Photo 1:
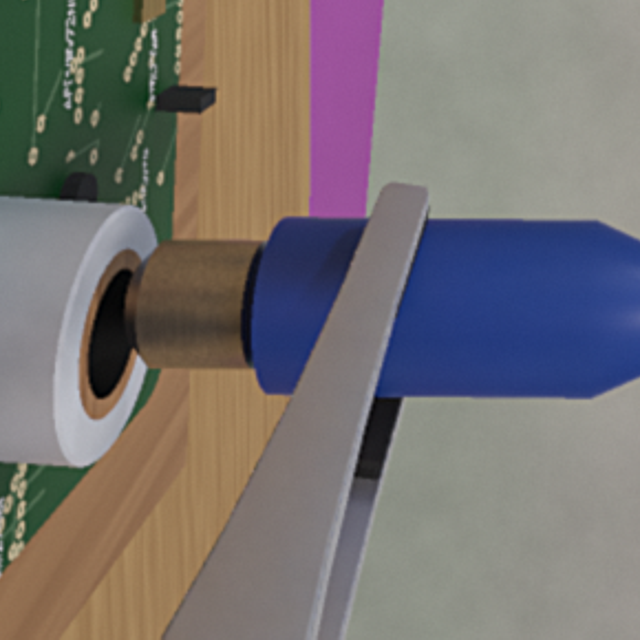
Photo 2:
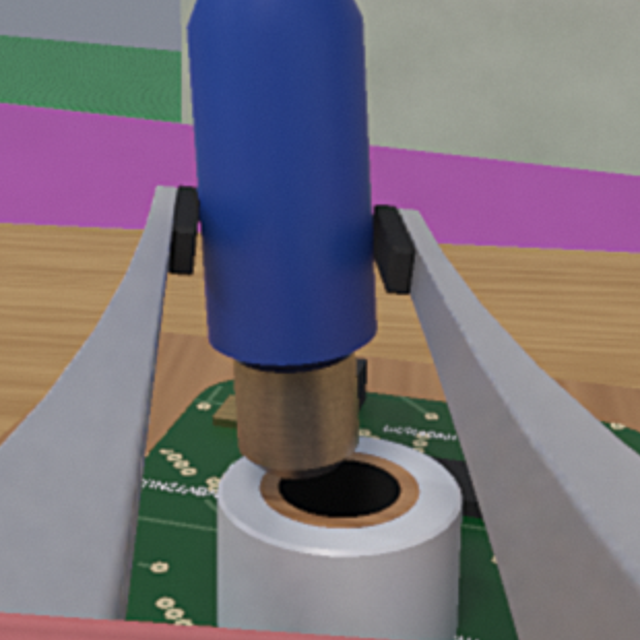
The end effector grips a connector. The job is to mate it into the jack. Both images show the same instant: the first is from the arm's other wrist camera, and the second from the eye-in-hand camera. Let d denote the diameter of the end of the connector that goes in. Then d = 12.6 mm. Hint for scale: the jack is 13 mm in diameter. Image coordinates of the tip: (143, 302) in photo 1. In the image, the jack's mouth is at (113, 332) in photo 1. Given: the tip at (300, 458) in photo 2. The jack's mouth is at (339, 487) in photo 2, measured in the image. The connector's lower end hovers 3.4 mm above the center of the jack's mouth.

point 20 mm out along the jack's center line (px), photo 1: (308, 346)
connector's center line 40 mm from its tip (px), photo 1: (534, 307)
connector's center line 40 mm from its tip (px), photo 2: (278, 82)
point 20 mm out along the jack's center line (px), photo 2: (343, 306)
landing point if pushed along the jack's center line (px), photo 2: (299, 488)
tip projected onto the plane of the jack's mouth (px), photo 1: (109, 300)
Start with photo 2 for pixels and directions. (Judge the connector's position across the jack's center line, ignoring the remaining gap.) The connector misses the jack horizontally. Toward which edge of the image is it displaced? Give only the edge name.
left
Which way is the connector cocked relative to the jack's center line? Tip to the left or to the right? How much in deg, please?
right, 4°
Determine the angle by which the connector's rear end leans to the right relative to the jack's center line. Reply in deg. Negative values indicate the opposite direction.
-4
